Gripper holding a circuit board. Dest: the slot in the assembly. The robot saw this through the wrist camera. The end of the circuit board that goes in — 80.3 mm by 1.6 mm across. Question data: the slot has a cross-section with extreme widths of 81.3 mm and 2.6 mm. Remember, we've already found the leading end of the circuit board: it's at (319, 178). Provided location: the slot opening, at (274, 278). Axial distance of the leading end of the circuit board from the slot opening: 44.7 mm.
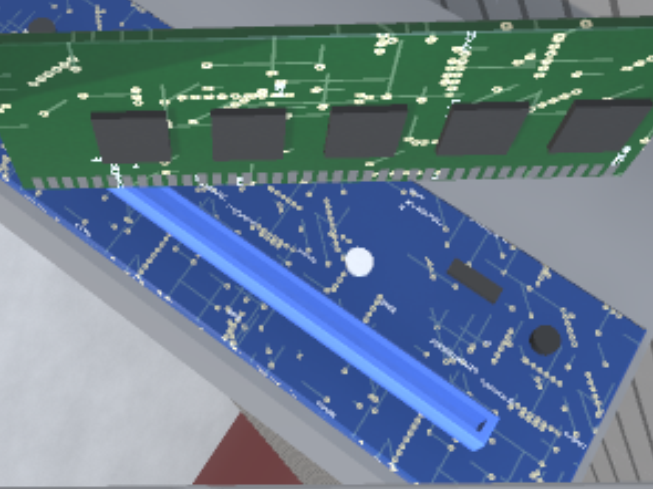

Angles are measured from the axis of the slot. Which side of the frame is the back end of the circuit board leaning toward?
Left

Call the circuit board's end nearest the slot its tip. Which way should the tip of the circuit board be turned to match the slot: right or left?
Left

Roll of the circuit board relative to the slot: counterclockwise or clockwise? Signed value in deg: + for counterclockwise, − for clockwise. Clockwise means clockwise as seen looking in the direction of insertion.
+37

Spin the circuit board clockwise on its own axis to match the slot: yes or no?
yes

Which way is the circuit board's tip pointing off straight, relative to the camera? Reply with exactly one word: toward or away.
toward

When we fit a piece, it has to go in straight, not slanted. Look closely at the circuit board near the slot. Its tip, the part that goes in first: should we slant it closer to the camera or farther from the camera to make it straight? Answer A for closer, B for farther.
B

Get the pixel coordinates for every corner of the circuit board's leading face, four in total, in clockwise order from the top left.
(38, 179), (604, 165), (607, 176), (37, 190)

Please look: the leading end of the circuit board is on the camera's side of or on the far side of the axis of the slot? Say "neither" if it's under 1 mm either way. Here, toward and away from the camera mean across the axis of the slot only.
far side

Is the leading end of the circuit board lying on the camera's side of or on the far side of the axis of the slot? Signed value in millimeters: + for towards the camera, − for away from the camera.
-2.4

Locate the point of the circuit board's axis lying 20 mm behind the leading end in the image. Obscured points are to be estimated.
(331, 108)

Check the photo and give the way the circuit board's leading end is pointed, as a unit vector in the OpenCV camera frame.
[0.04, 0.54, 0.84]

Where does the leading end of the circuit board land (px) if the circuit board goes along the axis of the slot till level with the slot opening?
(294, 269)

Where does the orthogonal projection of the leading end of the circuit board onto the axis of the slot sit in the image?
(294, 188)

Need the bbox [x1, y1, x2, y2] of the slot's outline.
[92, 147, 483, 429]

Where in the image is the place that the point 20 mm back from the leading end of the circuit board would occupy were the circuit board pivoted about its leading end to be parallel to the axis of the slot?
(336, 117)
